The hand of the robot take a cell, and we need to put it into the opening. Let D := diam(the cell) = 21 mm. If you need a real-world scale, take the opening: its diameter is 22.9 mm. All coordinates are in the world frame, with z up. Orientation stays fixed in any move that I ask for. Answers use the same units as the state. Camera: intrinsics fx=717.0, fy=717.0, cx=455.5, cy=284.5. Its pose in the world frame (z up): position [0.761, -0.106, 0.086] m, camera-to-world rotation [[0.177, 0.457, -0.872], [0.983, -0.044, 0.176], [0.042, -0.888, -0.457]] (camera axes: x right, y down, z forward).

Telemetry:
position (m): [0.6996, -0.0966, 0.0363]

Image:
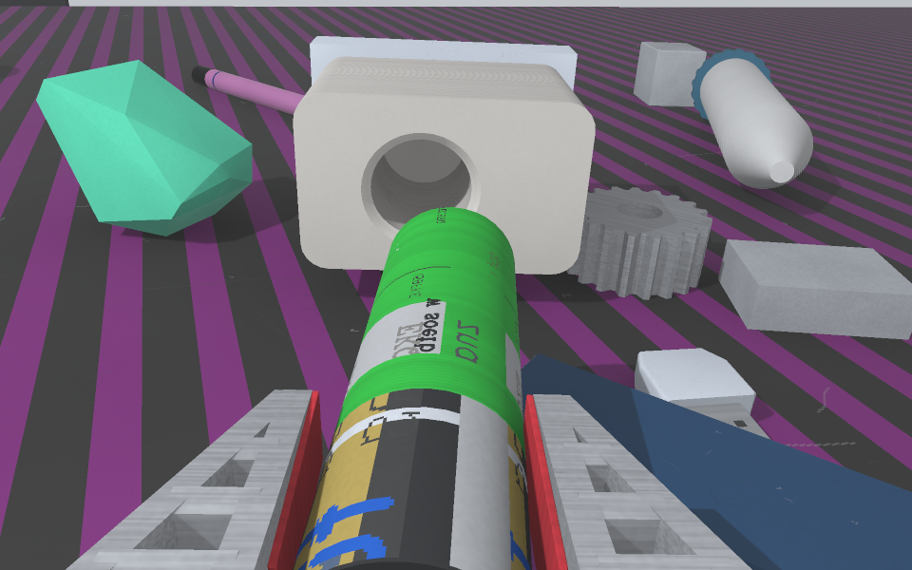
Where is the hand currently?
[0.6996, -0.0966, 0.0363]
